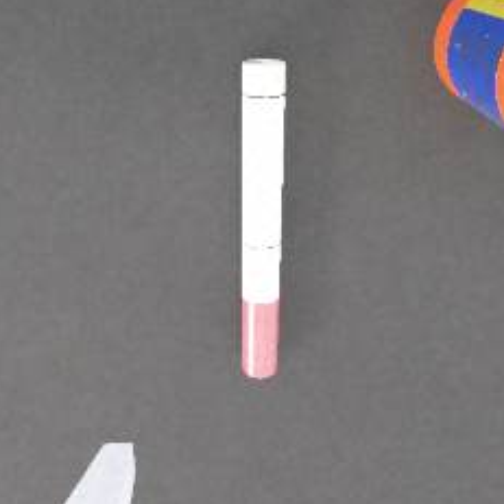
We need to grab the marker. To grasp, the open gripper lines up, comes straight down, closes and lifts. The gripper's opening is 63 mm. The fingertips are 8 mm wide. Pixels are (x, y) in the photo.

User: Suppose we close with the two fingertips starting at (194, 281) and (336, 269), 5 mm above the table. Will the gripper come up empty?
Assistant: No.
